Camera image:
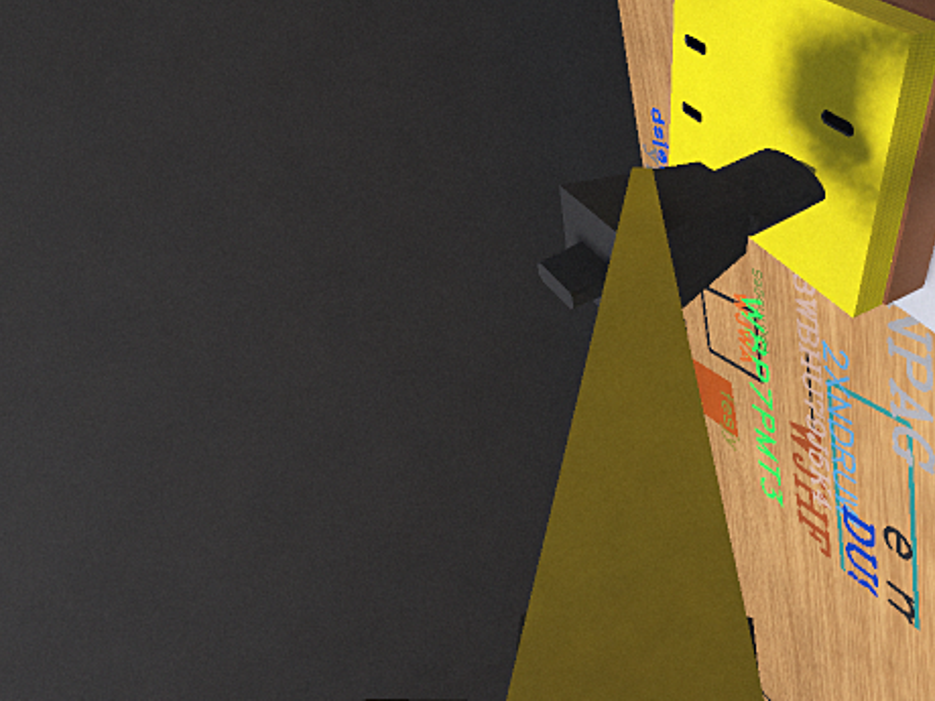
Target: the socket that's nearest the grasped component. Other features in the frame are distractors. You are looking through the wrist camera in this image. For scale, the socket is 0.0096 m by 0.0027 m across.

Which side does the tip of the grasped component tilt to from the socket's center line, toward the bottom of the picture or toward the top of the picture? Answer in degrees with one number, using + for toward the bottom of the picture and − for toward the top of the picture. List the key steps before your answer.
Tip at (807, 166)
50 mm back along its center line: (625, 252)
If it were straight, that would be at (617, 234)
The difference has a component of 19.4 px toward the bottom of the picture
At about 5.09 px/mm, that's 19.4 / 5.09 = 3.8 mm
Its rear end leans asin(3.8 / 50) = 4° that way, so its tip points toward the top of the picture
Answer: -4
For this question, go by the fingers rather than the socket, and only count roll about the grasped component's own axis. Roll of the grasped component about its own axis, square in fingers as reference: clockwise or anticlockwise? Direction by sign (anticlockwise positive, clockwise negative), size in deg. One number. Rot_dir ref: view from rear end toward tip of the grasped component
0
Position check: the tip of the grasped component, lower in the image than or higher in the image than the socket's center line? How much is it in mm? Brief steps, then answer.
Tip at (807, 166), socket at (837, 123)
Gap along the axis ≈ 11.3 mm
Pushed straight in, it lands at (844, 153)
Its miss has a component of 31.0 px toward the bottom of the picture
Scale that way ≈ 4.36 px/mm
Offset = 31.0 / 4.36 = 7.1 mm
Answer: lower, 7.1 mm
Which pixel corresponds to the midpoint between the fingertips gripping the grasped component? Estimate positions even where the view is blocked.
(641, 235)
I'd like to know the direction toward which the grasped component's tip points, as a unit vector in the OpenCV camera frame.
[0.81, -0.37, 0.45]
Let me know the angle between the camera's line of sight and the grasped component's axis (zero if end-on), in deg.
51°
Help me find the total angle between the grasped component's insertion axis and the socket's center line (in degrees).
4°
